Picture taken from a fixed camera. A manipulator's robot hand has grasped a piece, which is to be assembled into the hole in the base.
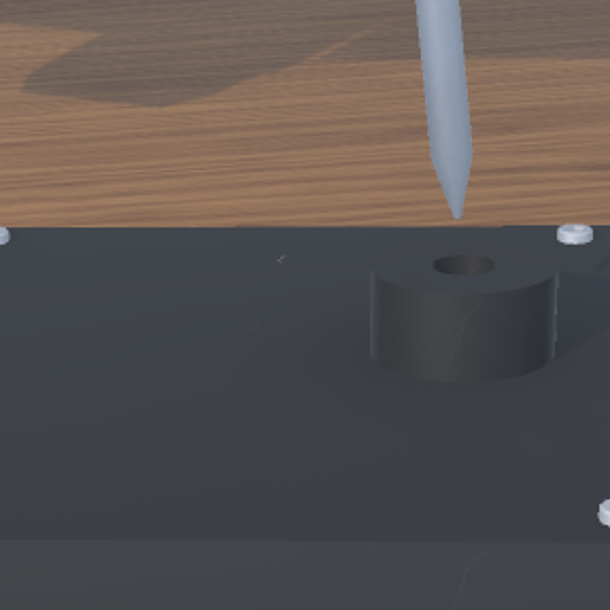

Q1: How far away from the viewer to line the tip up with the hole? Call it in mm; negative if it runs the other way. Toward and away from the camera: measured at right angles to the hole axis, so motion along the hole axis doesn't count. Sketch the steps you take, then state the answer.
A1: Tip at (457, 218), hole at (464, 265)
Gap along the axis ≈ 4.9 mm
Pushed straight in, it lands at (456, 264)
Its miss has a component of 0.7 px away from the viewer
Scale that way ≈ 2.91 px/mm
Offset = 0.7 / 2.91 = 0.2 mm
Final answer: -0.2
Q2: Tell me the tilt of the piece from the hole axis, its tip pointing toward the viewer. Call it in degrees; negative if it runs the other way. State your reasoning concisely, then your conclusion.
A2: Tip at (457, 218)
10 mm back along its center line: (448, 121)
If it were straight, that would be at (459, 121)
The difference has a component of 0.7 px away from the viewer
At about 2.48 px/mm, that's 0.7 / 2.48 = 0.3 mm
Its top leans asin(0.3 / 10) = 2° that way, so its tip points toward the viewer
Final answer: +2
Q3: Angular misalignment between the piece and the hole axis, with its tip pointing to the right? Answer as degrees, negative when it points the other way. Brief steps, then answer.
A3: Tip at (457, 218)
10 mm back along its center line: (448, 121)
If it were straight, that would be at (459, 121)
The difference has a component of 11.0 px to the left
At about 9.9 px/mm, that's 11.0 / 9.9 = 1.1 mm
Its top leans asin(1.1 / 10) = 6° that way, so its tip points to the right
Final answer: +6
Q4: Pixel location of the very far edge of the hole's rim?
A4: (464, 255)
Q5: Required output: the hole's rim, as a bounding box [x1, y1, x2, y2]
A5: [431, 255, 496, 275]
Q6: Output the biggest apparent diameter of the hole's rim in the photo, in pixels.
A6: 65 px
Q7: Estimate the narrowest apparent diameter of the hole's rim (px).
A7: 20 px
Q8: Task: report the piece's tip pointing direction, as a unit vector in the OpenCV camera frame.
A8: [0.13, 0.89, 0.44]
